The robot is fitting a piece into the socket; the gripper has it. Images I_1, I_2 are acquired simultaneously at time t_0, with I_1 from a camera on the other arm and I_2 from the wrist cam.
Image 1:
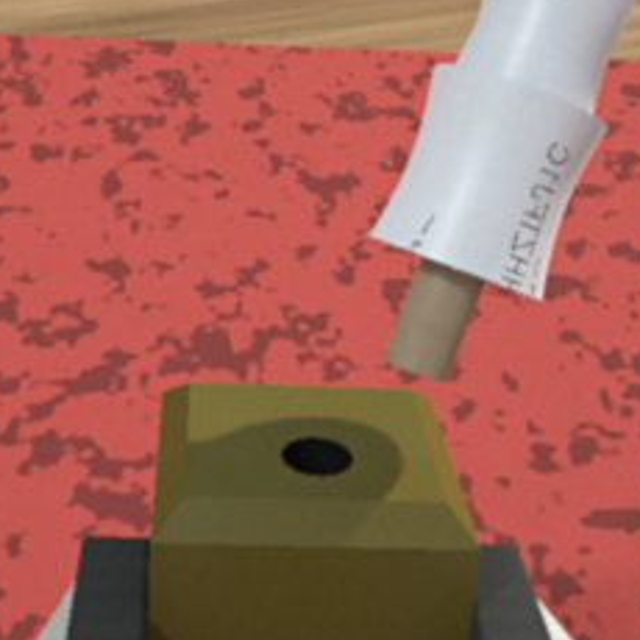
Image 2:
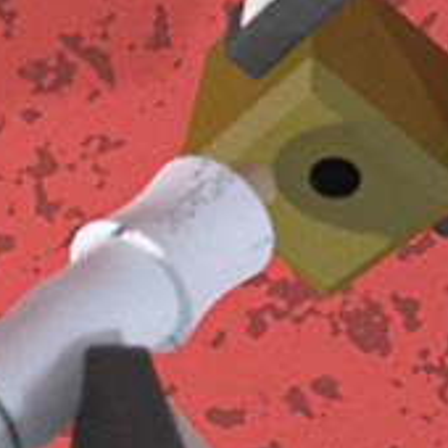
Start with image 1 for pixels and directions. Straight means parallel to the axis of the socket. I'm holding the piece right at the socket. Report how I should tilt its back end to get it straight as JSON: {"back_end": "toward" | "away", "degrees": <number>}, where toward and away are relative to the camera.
{"back_end": "toward", "degrees": 22.3}
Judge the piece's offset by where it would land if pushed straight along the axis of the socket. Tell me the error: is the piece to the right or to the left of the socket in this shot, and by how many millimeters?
To the right, 6 millimeters
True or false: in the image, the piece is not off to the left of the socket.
True
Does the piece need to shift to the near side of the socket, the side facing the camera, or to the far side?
near
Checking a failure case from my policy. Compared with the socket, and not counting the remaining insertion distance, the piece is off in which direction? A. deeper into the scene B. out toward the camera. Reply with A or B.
A
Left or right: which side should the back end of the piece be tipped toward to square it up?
Left
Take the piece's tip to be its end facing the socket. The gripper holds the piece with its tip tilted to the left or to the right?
The tip is tilted to the left.
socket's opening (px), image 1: [316, 456]
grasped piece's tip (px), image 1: [414, 370]
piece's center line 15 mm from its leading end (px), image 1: [487, 181]
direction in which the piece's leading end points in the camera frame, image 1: [-0.36, 0.93, 0.03]
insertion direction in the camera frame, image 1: [-0.06, 0.92, 0.38]
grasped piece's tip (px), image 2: [254, 181]
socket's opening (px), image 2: [334, 178]
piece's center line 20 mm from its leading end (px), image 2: [138, 279]
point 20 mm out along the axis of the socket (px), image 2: [332, 293]
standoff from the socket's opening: 5 mm
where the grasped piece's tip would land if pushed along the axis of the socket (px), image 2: [258, 155]
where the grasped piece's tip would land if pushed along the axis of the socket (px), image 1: [407, 433]
